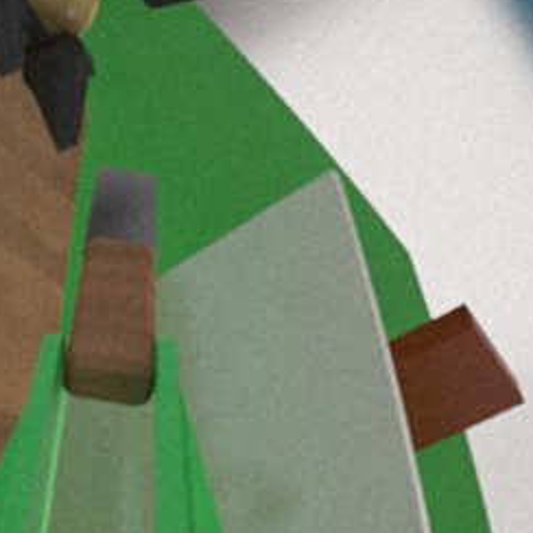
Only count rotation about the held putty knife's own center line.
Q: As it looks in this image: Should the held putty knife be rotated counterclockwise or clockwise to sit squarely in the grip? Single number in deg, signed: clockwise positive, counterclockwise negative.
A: -9
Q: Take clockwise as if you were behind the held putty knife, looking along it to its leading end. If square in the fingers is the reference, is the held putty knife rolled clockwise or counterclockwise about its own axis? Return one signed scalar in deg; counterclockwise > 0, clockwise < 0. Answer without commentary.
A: -9
